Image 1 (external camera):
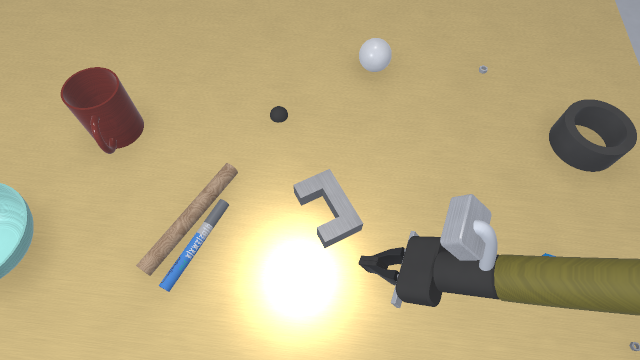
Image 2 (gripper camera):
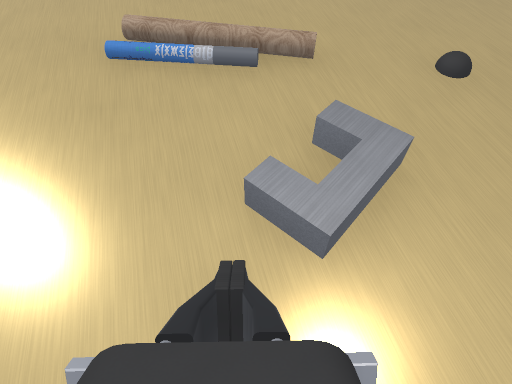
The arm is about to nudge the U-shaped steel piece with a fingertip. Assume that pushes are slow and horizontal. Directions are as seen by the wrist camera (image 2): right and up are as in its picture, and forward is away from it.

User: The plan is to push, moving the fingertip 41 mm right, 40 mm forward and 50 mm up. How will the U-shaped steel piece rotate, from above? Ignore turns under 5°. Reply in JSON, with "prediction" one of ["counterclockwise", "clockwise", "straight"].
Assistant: {"prediction": "clockwise"}
